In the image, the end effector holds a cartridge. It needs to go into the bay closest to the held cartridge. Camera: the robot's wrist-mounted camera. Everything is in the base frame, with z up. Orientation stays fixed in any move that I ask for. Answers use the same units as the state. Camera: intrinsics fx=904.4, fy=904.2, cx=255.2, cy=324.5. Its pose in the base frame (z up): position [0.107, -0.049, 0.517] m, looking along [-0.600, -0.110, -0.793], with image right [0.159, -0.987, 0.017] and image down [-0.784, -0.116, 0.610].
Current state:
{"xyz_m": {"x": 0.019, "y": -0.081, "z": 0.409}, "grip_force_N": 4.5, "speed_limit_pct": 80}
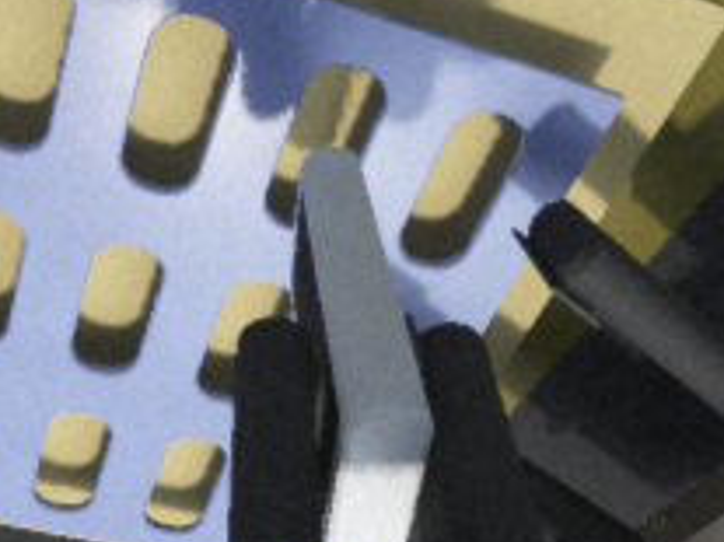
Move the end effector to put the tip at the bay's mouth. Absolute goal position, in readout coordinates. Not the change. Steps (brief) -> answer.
Now at {"x": 0.019, "y": -0.081, "z": 0.409}
Move by {"x": 0.003, "y": -0.001, "z": -0.024}
x: 0.019 + 0.003 = 0.022
y: -0.081 - 0.001 = -0.082
z: 0.409 - 0.024 = 0.385
Answer: {"x": 0.022, "y": -0.082, "z": 0.385}
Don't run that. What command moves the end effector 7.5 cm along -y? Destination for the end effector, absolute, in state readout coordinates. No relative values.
{"x": 0.019, "y": -0.156, "z": 0.409}
